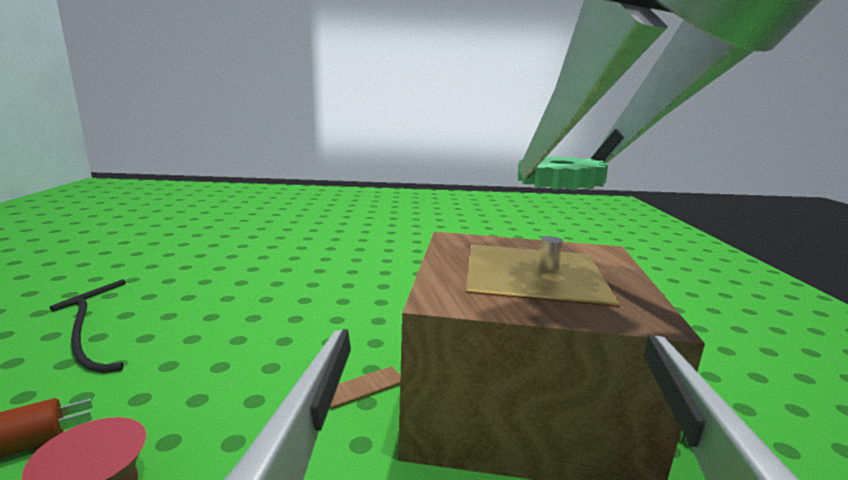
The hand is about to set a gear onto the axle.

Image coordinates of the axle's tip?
(552, 239)

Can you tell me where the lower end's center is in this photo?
(560, 180)

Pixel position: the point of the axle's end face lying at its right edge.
(563, 240)

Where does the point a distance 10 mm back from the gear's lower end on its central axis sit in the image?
(561, 165)

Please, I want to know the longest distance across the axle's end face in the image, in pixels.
22 px

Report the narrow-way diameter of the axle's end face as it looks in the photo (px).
6 px

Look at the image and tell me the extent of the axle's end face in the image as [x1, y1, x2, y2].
[541, 236, 563, 242]

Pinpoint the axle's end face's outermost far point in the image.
(552, 236)

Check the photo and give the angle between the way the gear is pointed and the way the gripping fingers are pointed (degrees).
38°

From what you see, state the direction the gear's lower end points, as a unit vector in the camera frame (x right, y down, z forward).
[0.00, 0.95, 0.32]

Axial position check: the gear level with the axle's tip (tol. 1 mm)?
No

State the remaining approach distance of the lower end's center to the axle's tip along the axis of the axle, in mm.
38.9 mm

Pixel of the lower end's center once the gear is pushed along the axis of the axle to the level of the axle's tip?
(552, 239)

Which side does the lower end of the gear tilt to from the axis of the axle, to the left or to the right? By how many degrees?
Right, 2°

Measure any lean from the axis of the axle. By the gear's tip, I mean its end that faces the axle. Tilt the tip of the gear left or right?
Left

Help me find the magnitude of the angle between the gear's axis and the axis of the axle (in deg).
3°
